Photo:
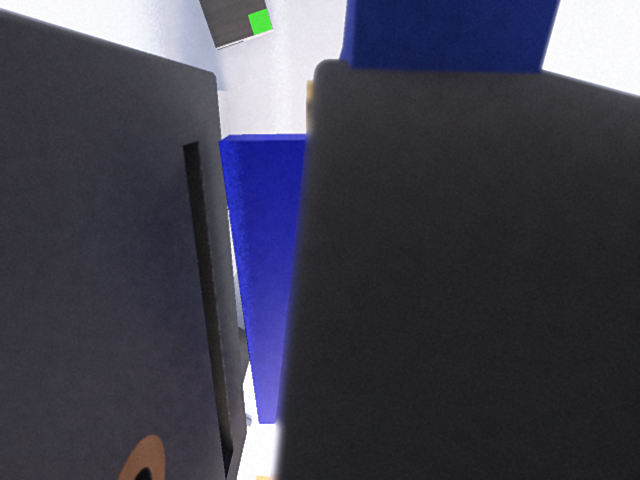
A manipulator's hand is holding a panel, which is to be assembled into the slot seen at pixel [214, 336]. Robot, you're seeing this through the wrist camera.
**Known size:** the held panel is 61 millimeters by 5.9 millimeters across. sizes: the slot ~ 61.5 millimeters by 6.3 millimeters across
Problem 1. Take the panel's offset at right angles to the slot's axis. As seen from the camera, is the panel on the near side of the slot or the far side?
far
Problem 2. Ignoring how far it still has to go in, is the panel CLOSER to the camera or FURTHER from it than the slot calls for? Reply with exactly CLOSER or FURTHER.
FURTHER
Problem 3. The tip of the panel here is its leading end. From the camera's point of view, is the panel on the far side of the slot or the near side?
The far side
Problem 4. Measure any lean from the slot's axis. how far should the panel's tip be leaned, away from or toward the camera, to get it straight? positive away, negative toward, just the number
-2°
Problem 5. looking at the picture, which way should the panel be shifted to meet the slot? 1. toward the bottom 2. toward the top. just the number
1
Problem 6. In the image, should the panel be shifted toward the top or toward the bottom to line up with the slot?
Toward the bottom
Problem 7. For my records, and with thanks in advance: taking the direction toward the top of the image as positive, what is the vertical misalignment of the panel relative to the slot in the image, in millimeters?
+6 mm
